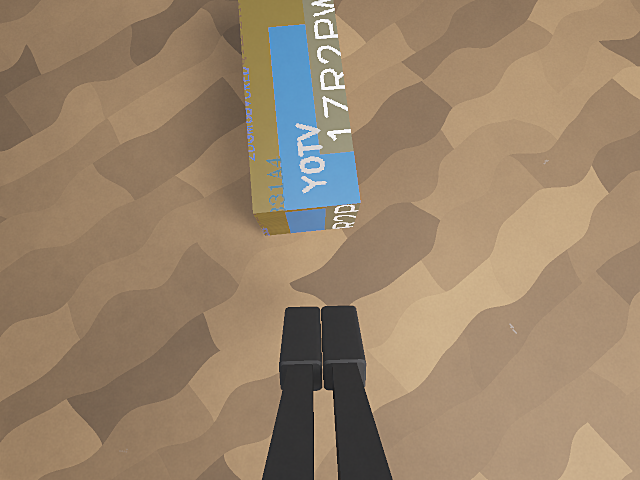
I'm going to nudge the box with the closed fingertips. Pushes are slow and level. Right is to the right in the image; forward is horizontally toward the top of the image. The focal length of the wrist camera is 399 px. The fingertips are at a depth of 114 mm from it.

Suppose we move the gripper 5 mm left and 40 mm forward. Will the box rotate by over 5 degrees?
No
